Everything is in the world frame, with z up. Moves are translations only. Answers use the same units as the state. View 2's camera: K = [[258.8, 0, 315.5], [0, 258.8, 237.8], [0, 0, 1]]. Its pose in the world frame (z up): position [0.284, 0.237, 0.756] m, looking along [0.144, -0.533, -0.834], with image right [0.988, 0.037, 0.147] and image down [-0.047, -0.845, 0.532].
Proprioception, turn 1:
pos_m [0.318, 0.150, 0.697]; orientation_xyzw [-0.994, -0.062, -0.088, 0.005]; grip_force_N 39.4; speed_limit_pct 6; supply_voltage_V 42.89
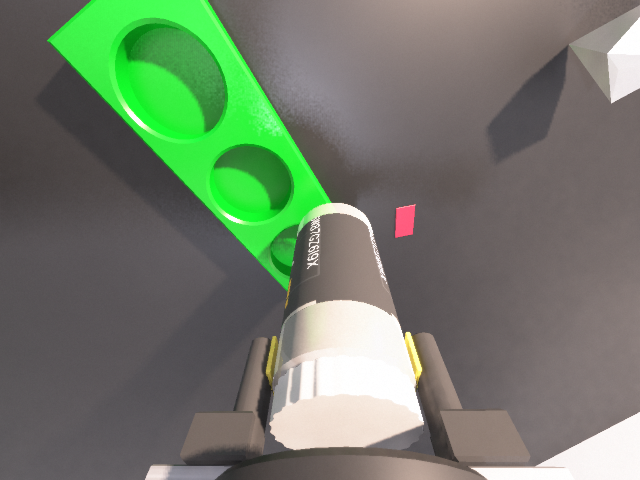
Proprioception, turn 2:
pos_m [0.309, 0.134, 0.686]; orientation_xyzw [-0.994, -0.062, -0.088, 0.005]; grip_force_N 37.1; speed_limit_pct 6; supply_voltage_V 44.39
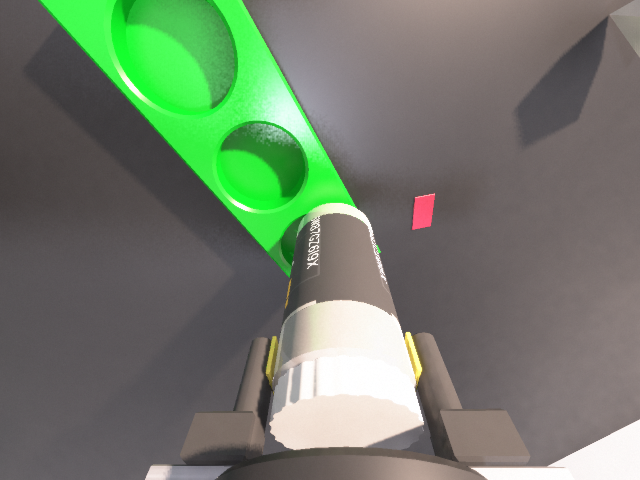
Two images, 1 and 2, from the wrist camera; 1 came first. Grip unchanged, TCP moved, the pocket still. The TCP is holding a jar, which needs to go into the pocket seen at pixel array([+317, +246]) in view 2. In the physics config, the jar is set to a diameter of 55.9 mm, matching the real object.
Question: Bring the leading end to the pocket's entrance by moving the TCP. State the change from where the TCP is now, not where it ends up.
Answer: [-0.012, -0.014, -0.006]
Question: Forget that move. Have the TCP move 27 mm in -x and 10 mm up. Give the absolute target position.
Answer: [0.282, 0.134, 0.696]
